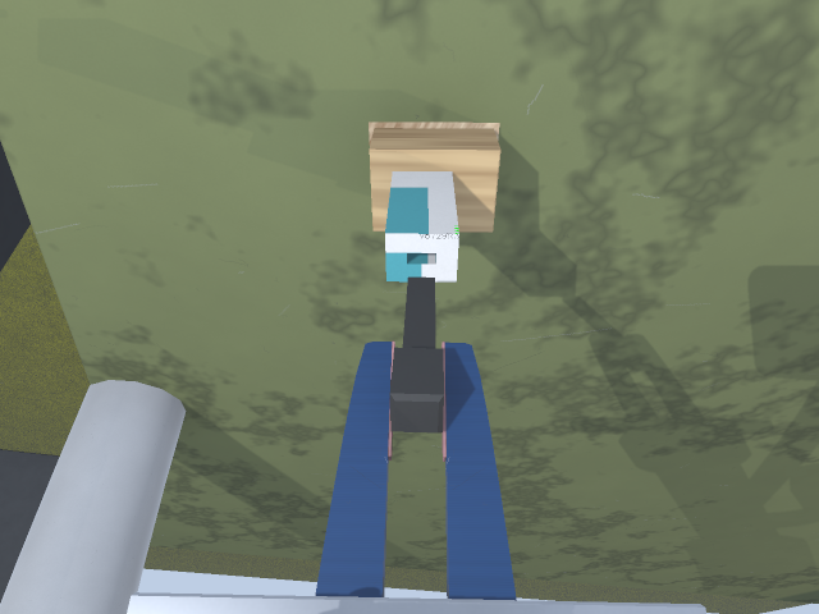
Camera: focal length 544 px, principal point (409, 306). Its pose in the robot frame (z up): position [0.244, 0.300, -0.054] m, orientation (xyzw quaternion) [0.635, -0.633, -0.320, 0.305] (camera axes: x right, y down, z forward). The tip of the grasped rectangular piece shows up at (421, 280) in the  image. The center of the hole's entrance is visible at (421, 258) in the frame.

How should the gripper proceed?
It's lined up and straight, so slide it straight in.

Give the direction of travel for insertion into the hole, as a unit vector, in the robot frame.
[-0.29, 0.00, -0.96]

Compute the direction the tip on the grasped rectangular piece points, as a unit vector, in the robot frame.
[-0.32, -0.02, -0.95]

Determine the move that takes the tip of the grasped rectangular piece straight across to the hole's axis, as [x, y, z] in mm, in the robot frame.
[0.0, 0.0, 0.0]
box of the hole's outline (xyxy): [407, 252, 436, 264]
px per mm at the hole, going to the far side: 3.0
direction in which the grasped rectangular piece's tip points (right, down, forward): [0.04, -0.56, 0.83]
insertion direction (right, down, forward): [0.02, -0.58, 0.81]
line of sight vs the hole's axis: 30°
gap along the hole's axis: 12.0 mm
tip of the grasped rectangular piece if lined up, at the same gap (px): (421, 280)
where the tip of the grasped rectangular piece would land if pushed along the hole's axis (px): (421, 258)
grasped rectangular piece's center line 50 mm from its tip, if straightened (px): (420, 416)
